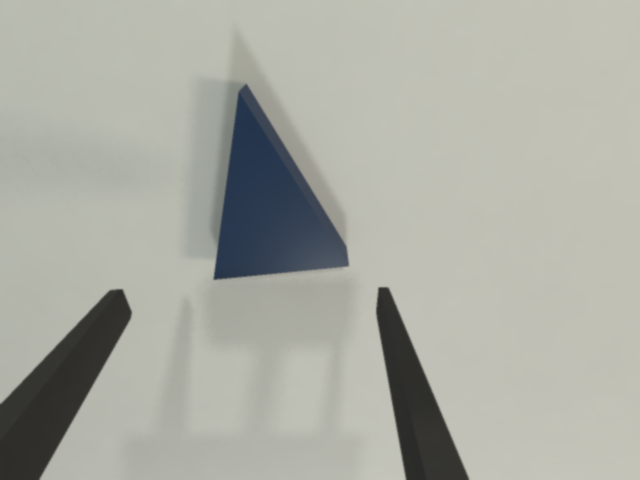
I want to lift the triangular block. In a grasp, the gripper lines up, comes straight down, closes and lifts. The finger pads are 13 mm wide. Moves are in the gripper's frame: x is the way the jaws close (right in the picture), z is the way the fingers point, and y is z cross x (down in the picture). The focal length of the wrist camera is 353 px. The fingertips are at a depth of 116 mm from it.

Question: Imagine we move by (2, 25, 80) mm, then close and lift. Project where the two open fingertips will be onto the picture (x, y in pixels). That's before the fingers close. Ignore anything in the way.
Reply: (208, 236) and (355, 235)

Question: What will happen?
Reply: It's held firmly, and lifts cleanly.

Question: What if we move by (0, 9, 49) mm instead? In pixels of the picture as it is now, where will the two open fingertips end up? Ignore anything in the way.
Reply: (181, 242) and (360, 240)

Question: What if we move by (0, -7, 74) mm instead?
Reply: (191, 188) and (357, 186)
